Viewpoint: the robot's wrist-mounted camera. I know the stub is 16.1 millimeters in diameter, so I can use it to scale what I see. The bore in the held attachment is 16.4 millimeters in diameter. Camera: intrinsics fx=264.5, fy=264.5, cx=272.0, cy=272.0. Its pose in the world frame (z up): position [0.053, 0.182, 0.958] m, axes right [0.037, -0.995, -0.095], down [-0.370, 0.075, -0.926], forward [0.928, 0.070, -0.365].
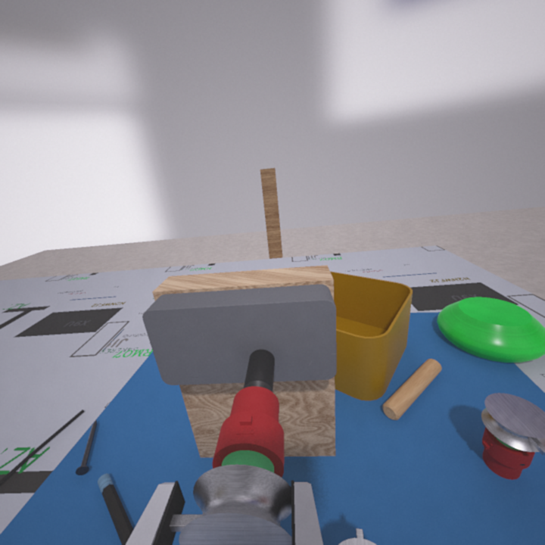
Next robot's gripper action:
It's lined up and straight, so push it straight on.
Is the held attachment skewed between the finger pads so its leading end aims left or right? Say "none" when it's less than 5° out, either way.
none
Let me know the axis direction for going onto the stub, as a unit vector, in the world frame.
[1.00, -0.01, 0.00]
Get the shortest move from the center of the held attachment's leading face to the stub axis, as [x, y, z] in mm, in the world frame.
[0.0, 0.0, 0.0]
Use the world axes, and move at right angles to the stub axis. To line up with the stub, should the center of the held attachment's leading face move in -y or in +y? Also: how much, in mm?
0.0 mm
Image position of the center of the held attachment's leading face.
(256, 403)
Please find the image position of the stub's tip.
(257, 395)
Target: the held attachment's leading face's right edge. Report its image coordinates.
(279, 406)
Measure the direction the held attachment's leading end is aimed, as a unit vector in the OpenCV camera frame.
[0.05, -0.37, 0.93]
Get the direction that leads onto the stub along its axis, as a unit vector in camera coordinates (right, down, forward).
[0.05, -0.37, 0.93]
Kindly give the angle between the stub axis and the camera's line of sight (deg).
47.1°
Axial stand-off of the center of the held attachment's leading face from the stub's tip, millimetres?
5.3 mm
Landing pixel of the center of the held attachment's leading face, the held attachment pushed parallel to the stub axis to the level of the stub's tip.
(257, 395)
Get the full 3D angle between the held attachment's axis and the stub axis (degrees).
0.0°
